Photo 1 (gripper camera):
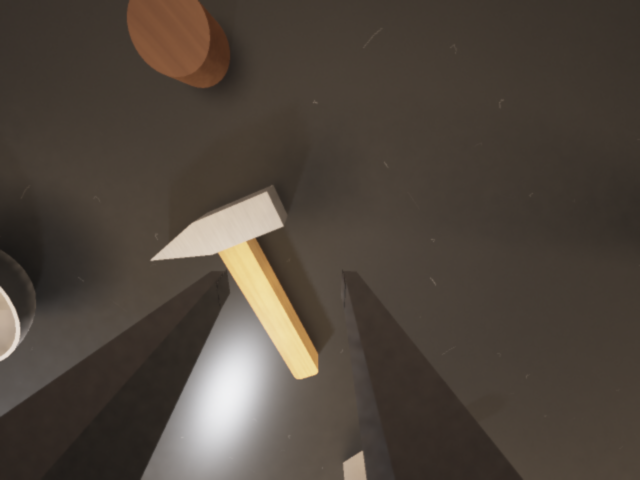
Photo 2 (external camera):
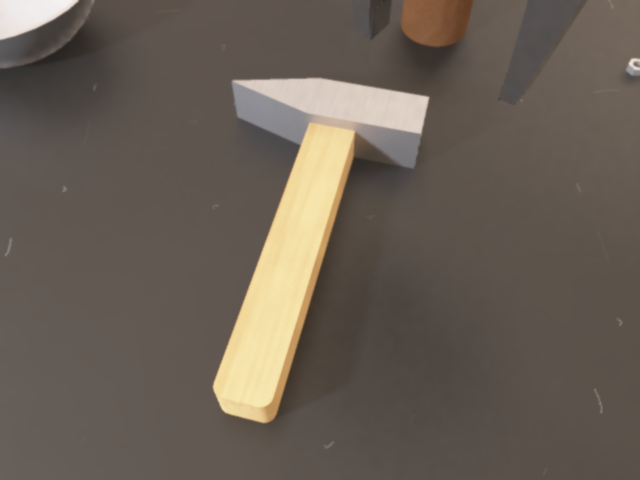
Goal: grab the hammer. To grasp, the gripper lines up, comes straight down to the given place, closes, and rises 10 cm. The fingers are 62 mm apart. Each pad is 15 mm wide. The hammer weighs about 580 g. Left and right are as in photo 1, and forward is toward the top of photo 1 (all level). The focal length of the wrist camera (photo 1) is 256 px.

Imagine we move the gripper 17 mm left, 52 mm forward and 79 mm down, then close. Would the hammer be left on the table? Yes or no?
Yes

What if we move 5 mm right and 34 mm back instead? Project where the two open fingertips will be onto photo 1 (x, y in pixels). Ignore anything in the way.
[244, 330] and [347, 330]

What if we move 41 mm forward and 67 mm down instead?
[250, 184] and [335, 185]

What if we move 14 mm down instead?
[236, 268] and [339, 269]

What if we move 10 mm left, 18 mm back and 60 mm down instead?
[243, 261] and [321, 261]
